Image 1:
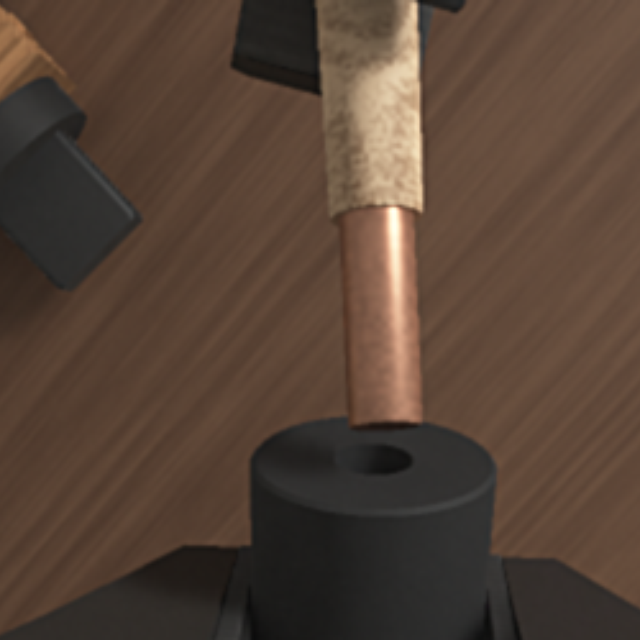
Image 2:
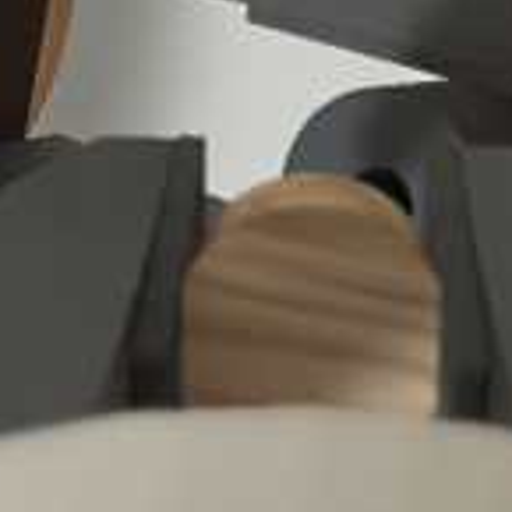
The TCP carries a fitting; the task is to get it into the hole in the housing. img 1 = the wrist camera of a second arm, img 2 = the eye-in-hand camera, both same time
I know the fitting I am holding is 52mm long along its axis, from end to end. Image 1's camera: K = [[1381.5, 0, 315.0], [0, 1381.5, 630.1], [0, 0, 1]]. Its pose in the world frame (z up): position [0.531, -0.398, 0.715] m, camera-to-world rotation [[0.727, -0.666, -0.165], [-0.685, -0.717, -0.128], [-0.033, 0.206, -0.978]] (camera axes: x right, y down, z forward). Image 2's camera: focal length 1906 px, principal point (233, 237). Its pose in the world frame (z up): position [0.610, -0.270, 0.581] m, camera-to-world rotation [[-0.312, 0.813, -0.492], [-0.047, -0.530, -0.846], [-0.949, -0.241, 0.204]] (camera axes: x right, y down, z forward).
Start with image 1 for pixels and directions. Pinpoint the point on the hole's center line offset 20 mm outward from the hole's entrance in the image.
(383, 206)

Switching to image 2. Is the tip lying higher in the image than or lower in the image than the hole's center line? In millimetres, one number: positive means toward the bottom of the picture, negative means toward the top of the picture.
-1.0

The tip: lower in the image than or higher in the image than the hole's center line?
Higher

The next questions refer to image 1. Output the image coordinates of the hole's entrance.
(373, 458)

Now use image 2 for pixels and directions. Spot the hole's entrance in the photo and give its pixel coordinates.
(378, 205)

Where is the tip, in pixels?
(314, 206)

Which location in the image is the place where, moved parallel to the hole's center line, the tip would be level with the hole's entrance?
(339, 201)

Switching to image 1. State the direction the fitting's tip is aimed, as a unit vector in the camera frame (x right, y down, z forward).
[0.04, 1.00, 0.01]

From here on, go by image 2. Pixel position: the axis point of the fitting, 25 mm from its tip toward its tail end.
(312, 259)

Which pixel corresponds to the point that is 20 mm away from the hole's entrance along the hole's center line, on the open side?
(254, 231)

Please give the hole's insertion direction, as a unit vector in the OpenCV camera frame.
[0.53, -0.11, 0.84]

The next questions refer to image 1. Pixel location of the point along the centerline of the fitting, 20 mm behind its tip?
(373, 166)

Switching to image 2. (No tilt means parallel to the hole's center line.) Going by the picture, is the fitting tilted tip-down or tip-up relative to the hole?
tip-up

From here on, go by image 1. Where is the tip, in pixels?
(385, 426)

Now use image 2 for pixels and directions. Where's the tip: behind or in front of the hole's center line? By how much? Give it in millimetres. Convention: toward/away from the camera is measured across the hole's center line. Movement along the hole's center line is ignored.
3.7 mm behind

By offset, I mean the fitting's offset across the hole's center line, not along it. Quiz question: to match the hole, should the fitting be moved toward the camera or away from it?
Toward it

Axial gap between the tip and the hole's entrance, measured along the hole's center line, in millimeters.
4.3 mm

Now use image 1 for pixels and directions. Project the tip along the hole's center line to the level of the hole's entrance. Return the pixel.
(383, 477)

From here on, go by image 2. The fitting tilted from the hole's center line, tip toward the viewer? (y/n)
No

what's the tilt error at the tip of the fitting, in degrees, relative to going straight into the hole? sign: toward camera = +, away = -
-28.6°
